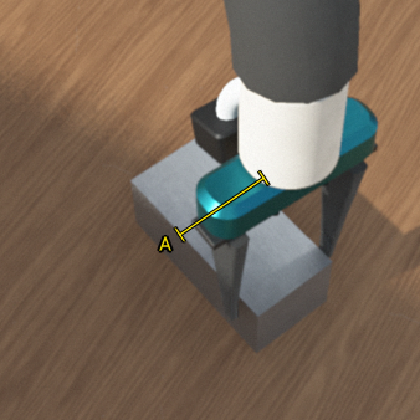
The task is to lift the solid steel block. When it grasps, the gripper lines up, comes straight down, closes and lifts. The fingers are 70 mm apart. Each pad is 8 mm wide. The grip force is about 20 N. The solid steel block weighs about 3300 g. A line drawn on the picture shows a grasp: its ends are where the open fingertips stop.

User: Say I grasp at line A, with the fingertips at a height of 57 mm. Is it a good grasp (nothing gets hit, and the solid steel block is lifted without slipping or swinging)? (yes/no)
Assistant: no
